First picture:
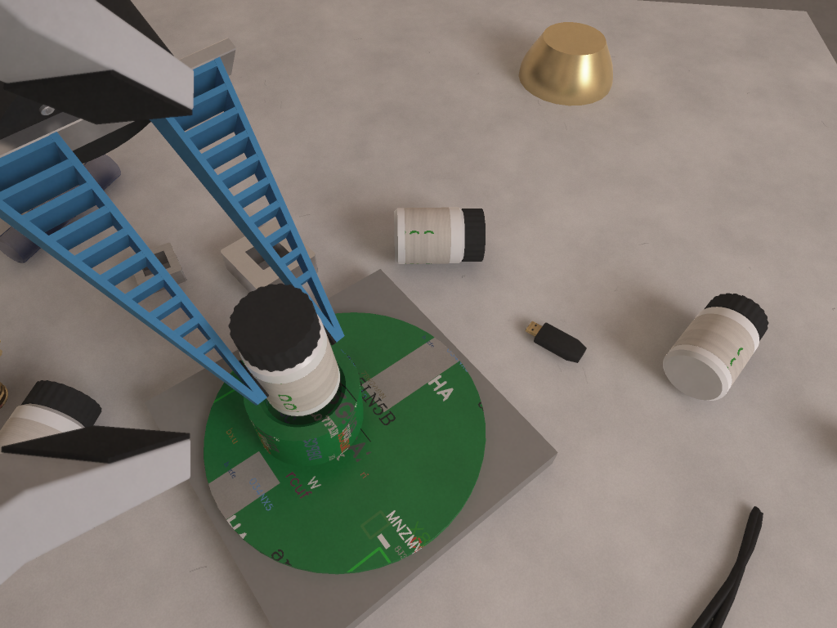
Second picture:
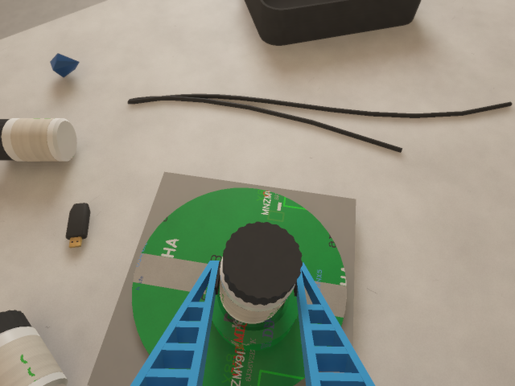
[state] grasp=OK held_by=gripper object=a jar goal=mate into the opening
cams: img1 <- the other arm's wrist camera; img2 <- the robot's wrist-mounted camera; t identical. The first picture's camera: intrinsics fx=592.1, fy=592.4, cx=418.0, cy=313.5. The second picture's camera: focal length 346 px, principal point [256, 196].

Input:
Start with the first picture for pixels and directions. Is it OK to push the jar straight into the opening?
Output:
No. Tilt the jar's tail end 5.2° right, pivoting on its leading end. Move the jar 1 mm left and 1 mm toward the camera. Then guide it straight in.
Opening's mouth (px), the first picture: [302, 387]
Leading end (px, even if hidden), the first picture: [303, 382]
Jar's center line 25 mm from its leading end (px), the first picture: [289, 355]
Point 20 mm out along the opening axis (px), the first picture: [295, 363]
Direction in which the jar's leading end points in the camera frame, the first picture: [0.06, 0.54, 0.84]
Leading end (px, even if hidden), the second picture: [251, 291]
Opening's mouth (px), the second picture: [253, 292]
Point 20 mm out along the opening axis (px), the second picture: [253, 281]
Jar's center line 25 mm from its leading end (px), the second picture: [256, 277]
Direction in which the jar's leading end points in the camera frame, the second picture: [-0.10, 0.49, 0.87]
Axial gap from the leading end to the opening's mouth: 3 mm
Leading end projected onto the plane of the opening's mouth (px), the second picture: [251, 292]
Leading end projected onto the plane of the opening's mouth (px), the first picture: [304, 385]
